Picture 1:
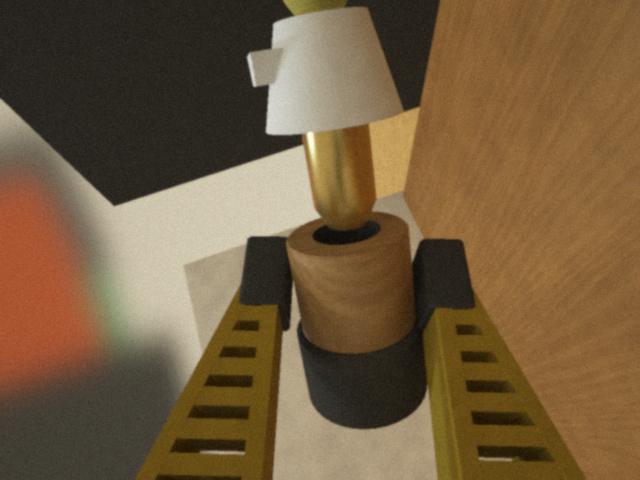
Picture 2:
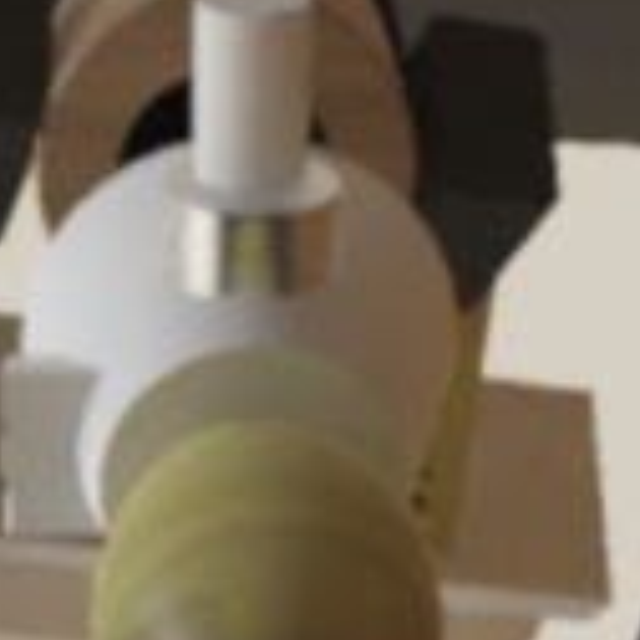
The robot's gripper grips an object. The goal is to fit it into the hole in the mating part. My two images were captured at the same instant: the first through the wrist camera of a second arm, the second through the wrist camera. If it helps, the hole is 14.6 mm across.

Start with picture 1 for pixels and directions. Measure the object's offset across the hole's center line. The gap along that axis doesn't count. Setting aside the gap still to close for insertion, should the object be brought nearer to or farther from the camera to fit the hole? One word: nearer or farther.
farther
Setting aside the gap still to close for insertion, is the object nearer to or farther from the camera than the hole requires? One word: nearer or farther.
nearer
